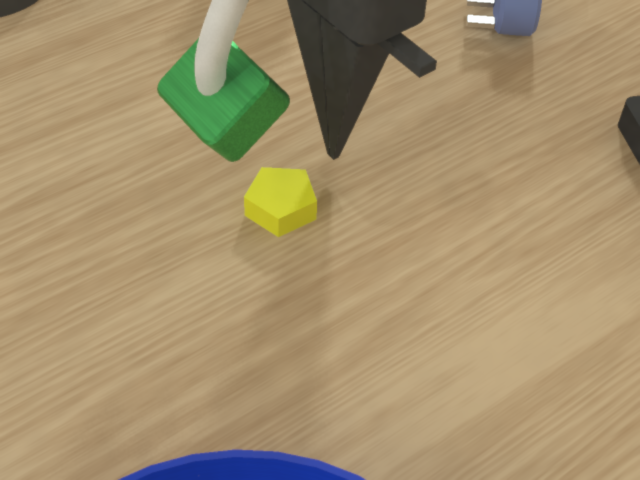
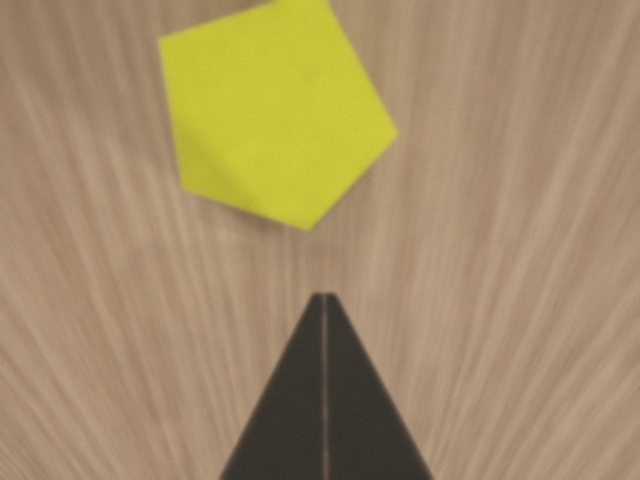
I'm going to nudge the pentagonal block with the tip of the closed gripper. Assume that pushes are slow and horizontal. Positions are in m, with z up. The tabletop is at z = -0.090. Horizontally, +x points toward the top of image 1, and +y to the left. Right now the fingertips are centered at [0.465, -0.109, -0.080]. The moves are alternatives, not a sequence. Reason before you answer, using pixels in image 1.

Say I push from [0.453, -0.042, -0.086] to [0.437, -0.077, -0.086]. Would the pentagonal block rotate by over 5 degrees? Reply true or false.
Center of mass: [281, 199]
Path: [209, 178] to [271, 200]
The line of the push goes through the center of mass.
That leaves almost no lever to turn it.
Answer: false

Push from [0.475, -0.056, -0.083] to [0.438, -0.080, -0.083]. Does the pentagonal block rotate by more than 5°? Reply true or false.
Center of mass: [281, 199]
Path: [236, 147] to [278, 196]
The line of the push goes through the center of mass.
That leaves almost no lever to turn it.
Answer: false

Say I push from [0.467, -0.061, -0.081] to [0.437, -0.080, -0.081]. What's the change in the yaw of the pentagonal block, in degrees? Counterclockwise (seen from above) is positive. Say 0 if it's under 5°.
Center of mass: [281, 199]
Path: [244, 154] to [278, 194]
The line of the push goes through the center of mass.
That leaves almost no lever to turn it.
Answer: 0
